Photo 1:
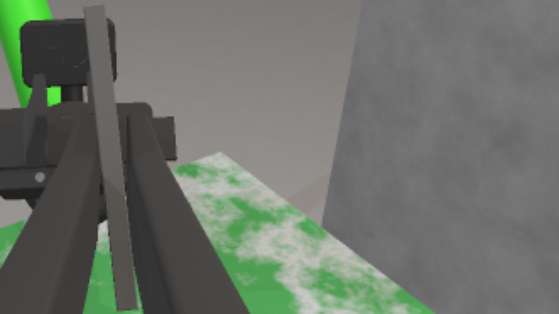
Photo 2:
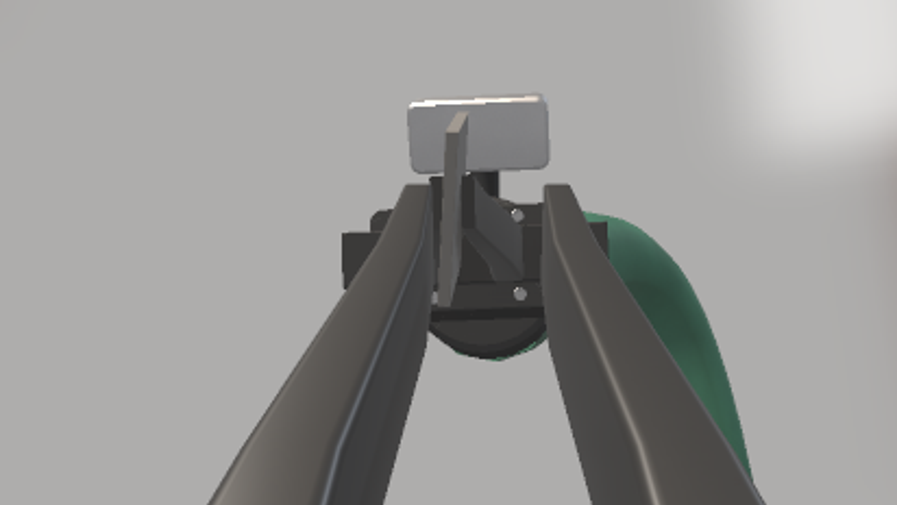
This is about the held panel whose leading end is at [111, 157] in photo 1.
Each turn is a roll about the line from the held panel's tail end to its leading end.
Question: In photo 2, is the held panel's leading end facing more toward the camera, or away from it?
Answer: toward

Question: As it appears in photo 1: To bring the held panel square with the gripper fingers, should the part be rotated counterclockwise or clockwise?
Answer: clockwise

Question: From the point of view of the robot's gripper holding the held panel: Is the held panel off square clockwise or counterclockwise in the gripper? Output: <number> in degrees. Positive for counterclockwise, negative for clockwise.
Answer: +6
